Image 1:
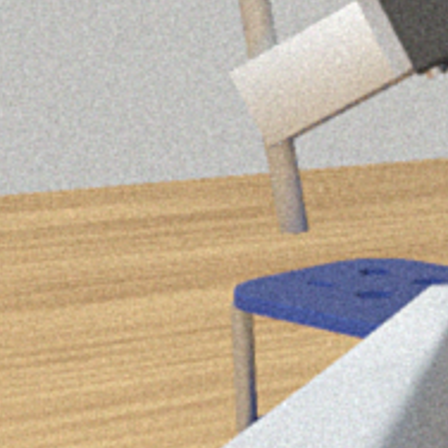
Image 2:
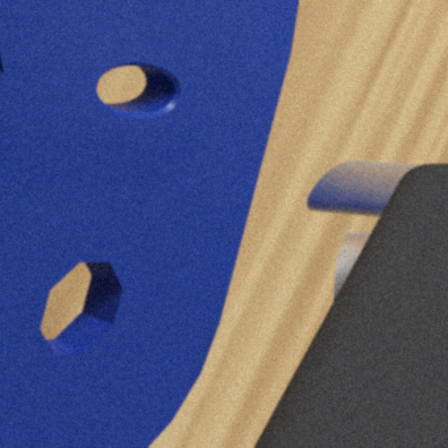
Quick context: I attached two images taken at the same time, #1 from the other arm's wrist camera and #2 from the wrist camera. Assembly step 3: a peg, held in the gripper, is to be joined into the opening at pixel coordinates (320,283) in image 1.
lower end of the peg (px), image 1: [294, 231]
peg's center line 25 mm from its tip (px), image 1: [276, 127]
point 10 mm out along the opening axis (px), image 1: [319, 239]
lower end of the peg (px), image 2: [331, 185]
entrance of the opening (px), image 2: [140, 90]
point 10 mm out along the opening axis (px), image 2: [240, 123]
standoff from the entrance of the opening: 9.8 mm
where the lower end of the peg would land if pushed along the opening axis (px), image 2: [239, 153]
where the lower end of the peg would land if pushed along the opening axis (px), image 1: [296, 273]
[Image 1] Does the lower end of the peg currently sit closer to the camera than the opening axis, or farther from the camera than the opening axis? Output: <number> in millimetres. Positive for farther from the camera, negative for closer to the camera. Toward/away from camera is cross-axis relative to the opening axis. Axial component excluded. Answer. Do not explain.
12.2
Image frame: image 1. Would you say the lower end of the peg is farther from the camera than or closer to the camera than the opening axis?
farther
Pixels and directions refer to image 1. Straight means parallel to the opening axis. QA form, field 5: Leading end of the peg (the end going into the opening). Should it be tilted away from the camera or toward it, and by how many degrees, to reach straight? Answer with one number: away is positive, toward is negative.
-9.0°
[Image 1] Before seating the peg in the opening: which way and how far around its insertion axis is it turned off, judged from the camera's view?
counterclockwise 30.8°
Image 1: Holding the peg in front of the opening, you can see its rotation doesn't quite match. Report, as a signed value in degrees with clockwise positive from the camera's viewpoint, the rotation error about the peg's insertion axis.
-30.8 degrees
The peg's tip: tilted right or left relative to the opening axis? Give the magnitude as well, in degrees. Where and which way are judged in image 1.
7.4° right
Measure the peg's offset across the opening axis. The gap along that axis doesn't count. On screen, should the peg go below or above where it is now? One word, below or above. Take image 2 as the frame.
above
